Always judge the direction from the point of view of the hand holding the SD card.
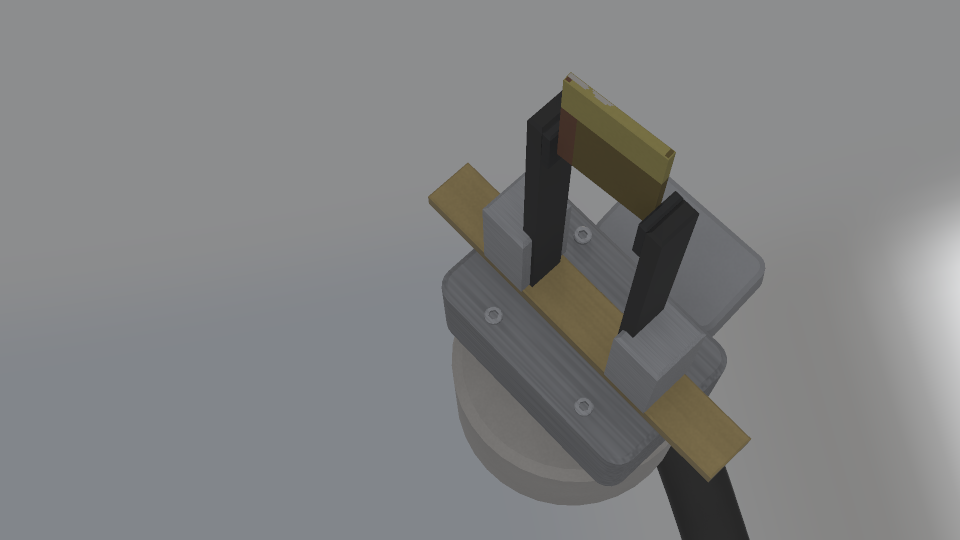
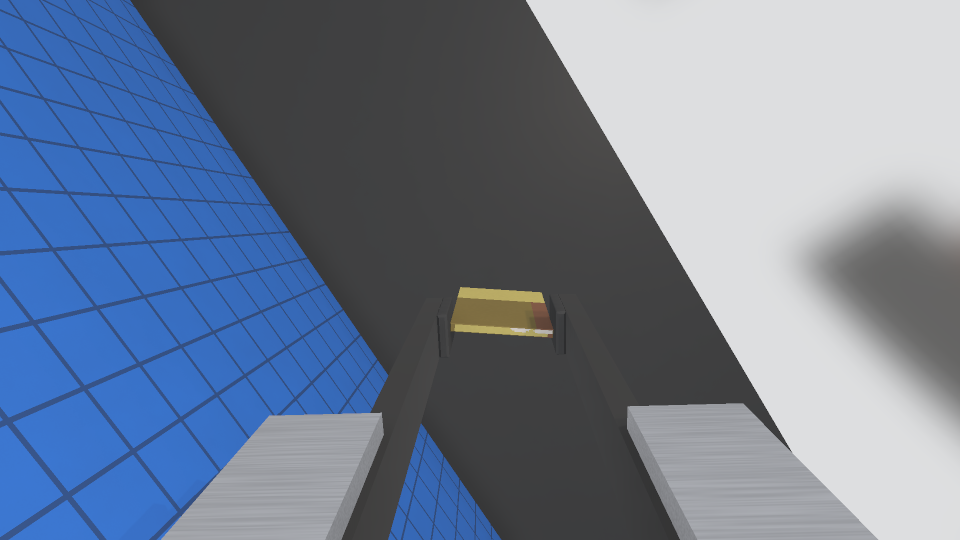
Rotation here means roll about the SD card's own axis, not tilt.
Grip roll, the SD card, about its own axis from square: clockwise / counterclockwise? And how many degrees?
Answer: Clockwise, 6°
